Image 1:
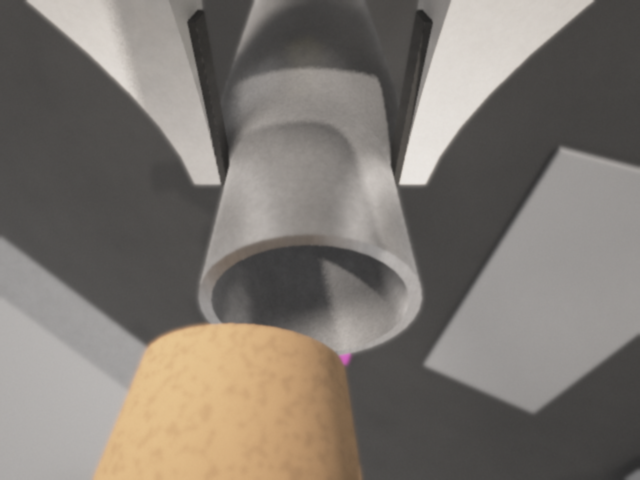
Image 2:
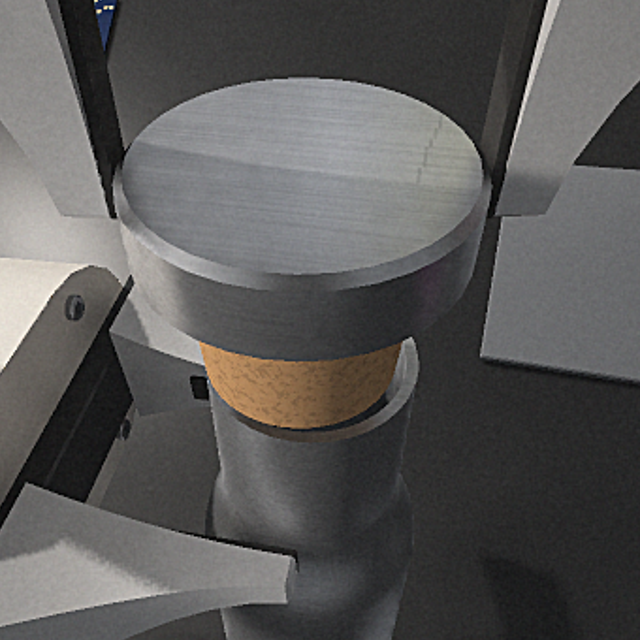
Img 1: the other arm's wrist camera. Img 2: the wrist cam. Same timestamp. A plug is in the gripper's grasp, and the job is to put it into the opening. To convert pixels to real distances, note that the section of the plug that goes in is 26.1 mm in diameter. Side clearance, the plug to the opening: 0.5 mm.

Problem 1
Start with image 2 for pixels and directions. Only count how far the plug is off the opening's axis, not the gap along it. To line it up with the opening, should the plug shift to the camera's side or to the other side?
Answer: the other side
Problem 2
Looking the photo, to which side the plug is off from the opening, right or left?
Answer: Left
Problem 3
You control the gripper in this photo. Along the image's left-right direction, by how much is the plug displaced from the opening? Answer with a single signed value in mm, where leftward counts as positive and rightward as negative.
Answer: +1.5 mm
